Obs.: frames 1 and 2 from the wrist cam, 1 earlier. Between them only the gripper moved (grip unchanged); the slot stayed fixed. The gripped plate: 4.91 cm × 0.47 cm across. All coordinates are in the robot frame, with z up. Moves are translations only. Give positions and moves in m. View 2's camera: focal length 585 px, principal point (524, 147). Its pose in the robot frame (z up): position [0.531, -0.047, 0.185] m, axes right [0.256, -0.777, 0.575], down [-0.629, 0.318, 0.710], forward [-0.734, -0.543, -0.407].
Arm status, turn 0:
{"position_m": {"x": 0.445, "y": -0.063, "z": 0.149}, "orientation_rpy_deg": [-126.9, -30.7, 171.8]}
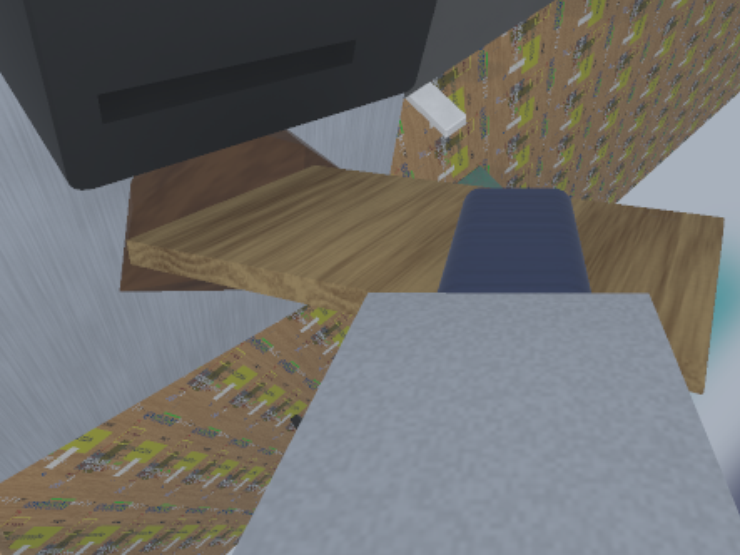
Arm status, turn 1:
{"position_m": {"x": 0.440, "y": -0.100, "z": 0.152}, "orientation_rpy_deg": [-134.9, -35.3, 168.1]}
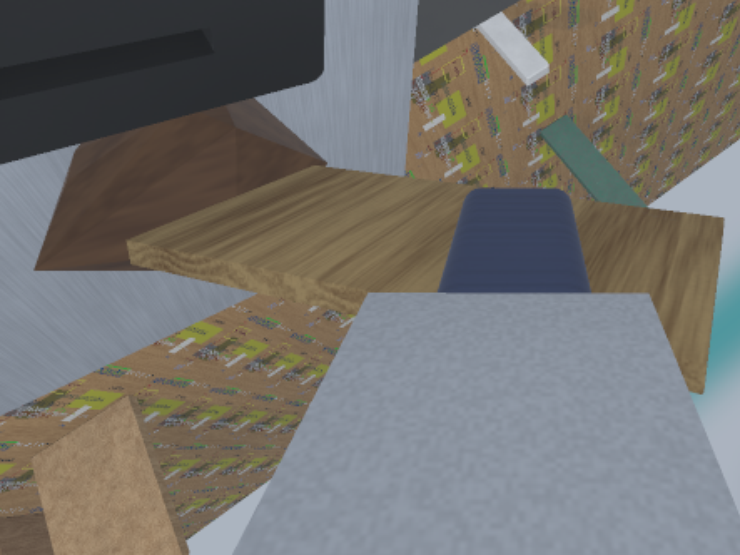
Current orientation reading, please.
[-134.9, -35.3, 168.1]
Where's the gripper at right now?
{"x": 0.440, "y": -0.100, "z": 0.152}
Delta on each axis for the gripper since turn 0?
{"x": -0.005, "y": -0.037, "z": 0.003}
